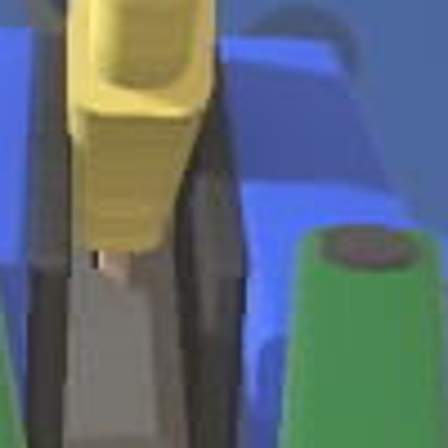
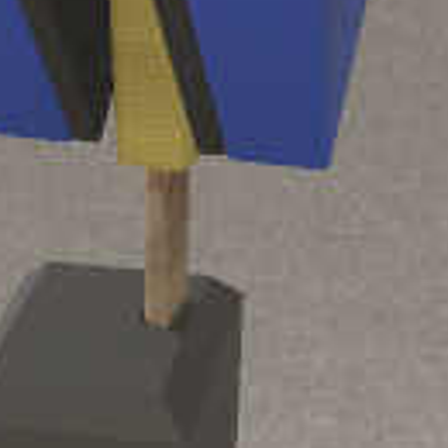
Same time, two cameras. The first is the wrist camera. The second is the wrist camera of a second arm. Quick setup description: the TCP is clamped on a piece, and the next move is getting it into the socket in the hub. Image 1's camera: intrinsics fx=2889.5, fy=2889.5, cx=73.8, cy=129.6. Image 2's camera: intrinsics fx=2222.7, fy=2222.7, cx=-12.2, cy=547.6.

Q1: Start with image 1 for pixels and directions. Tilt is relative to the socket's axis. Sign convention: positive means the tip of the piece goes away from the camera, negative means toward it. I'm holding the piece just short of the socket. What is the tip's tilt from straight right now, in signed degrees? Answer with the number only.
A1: 2
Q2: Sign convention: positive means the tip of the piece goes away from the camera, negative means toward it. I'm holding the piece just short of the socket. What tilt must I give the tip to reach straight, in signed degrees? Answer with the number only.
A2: -2
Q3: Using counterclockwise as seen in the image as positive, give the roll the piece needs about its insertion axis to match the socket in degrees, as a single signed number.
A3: 5
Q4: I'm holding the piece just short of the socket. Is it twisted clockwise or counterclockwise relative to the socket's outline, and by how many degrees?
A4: Clockwise, 5 degrees.
